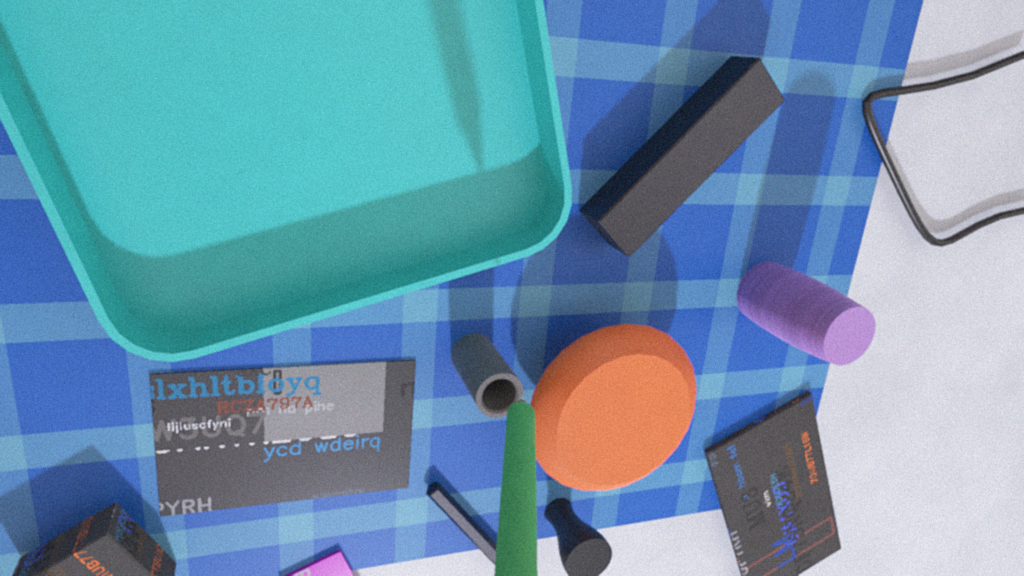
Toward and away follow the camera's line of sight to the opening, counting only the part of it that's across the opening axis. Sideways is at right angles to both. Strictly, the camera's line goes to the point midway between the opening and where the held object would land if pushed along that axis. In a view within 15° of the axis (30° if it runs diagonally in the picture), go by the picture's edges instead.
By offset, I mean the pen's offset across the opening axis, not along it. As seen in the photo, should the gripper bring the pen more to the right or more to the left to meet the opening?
It should bring it more to the left.
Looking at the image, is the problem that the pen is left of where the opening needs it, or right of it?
It's right of it.
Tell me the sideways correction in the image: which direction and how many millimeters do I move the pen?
Left, 5.2 mm
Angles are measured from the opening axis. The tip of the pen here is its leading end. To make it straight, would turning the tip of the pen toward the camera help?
Yes
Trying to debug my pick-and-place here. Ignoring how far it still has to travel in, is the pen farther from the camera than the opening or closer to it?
Closer
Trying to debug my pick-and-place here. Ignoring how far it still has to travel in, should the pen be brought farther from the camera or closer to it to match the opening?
Farther
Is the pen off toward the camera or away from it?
toward
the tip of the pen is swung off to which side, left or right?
right
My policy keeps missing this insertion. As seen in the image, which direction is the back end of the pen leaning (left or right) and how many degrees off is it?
Left, 14 degrees
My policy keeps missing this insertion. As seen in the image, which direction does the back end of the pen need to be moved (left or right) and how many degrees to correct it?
Right, 14 degrees
